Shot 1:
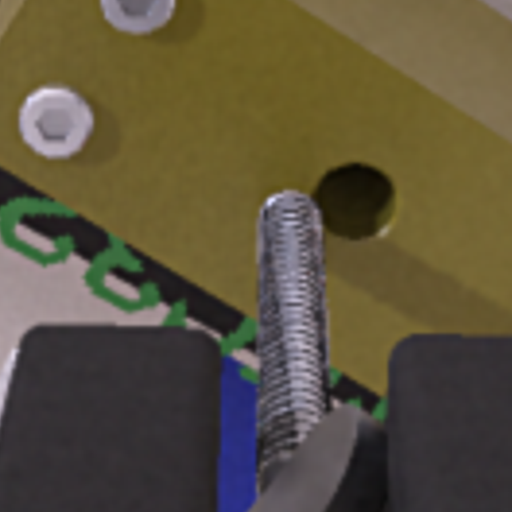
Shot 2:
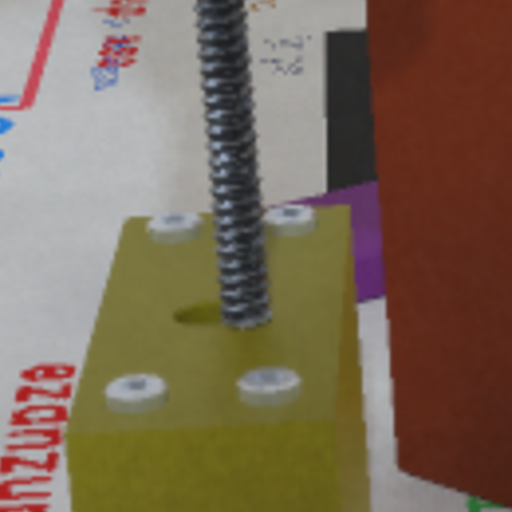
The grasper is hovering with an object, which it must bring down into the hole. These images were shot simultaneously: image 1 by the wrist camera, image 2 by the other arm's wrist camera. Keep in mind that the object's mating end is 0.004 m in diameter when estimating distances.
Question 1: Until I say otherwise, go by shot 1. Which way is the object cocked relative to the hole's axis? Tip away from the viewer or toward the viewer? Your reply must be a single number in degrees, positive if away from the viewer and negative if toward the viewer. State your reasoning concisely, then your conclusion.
If it were straight, the object would be seen about 22° from end-on
It's seen about 22° from end-on
Its tail end leans 22 - 22 = 0°
So: 0

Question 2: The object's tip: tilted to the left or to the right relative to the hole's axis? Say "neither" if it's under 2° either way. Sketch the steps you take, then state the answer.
Tip at [290, 218]
30 mm back along its center line: [295, 444]
If it were straight, that would be at [295, 444]
The difference has a component of 0.0 px to the right
At about 20.27 px/mm, that's 0.0 / 20.27 = 0.0 mm
Its tail end leans asin(0.0 / 30) = 0° that way
So: neither

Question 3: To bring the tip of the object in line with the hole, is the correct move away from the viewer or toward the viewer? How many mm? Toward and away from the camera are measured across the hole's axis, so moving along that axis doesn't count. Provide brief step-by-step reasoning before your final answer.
Shot 1: tip at [290, 218], hole at [355, 203]
Shot 2: tip at [246, 321], hole at [209, 313]
Let g be the gap along the axis, d the offset away from shot 1's camera, and s the offset to the right in shot 1
s ≈ -4.1 mm
In shot 1 it looks 0.5 mm out along the axis: 0.37 g + 0.93 d + 0.04 s = 0.5
In shot 2 it looks -0.9 mm out along the axis: 0.95 g + 0.17 d + 0.27 s = -0.9
Solving: g = 0.1 mm, d = 0.7 mm
So: toward, 0.7 mm
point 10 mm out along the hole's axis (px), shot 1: [361, 266]
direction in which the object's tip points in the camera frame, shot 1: [0.01, -0.41, 0.91]
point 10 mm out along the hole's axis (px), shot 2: [198, 187]
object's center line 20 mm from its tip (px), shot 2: [224, 62]
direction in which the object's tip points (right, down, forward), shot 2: [0.07, 0.93, 0.37]
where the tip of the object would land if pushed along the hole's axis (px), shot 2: [247, 323]
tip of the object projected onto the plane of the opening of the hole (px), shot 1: [290, 217]
